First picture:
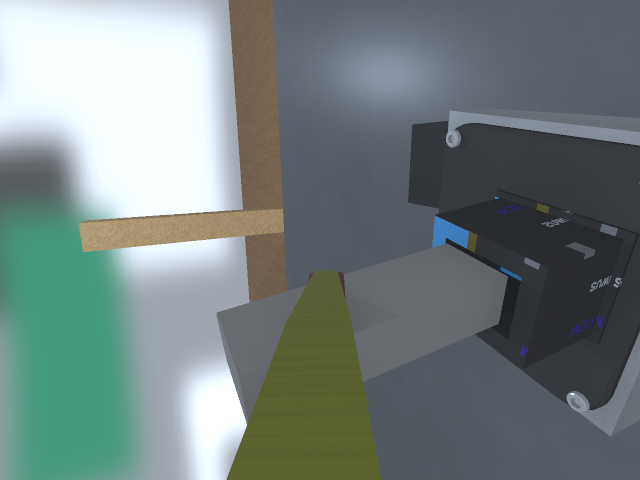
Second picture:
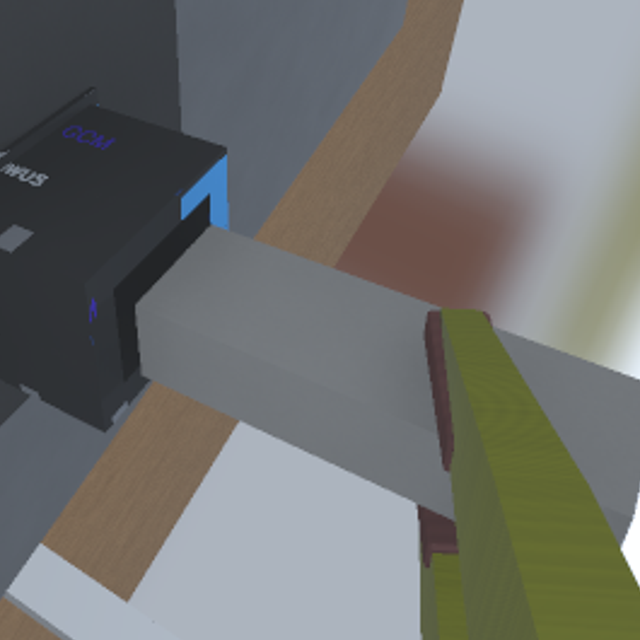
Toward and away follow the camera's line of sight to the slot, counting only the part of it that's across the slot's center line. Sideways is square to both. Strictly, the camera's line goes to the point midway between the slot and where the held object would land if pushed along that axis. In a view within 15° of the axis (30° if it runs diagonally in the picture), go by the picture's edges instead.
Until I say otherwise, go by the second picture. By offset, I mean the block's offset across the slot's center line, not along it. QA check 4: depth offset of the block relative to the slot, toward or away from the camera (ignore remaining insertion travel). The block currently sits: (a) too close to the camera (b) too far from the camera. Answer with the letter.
b

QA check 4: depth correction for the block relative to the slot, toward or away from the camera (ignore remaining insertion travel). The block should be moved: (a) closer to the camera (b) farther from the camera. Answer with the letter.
a

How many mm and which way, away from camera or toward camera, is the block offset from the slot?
1 mm away from the camera.

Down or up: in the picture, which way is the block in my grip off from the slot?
down

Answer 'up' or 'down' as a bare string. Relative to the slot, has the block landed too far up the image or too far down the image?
down
